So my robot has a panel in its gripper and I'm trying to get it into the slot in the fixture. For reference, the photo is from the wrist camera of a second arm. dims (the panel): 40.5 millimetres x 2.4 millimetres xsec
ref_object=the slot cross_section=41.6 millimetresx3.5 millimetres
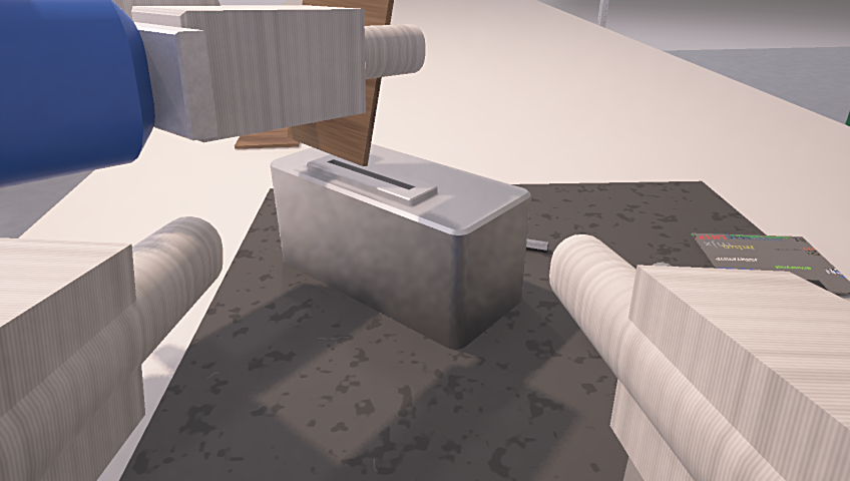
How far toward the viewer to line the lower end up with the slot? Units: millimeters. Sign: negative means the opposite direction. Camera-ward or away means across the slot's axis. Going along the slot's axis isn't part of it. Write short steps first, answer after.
Lower end at (325, 151), slot at (368, 173)
Gap along the axis ≈ 7.4 mm
Pushed straight in, it lands at (326, 170)
Its miss has a component of 5.1 px away from the viewer
Scale that way ≈ 1.02 px/mm
Offset = 5.1 / 1.02 = 5.0 mm
Answer: 5.0
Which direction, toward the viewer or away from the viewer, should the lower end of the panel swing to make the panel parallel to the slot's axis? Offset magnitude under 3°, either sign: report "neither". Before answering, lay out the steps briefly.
If it were straight, the panel would be seen about 71° from end-on
It's seen about 79° from end-on
Its tail end leans 79 - 71 = 8° away from the viewer, so its lower end points toward the viewer
Answer: away
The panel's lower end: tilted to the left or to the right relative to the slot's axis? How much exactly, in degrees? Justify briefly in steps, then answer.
Lower end at (325, 151)
10 mm back along its center line: (328, 123)
If it were straight, that would be at (322, 123)
The difference has a component of 6.2 px to the right
At about 2.9 px/mm, that's 6.2 / 2.9 = 2.1 mm
Its tail end leans asin(2.1 / 10) = 12° that way, so its lower end points to the left
Answer: 12° left
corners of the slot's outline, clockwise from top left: (326, 161), (333, 159), (415, 186), (409, 190)
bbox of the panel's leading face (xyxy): [286, 137, 367, 166]
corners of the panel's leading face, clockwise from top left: (286, 137), (292, 137), (367, 166), (362, 166)
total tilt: 15°
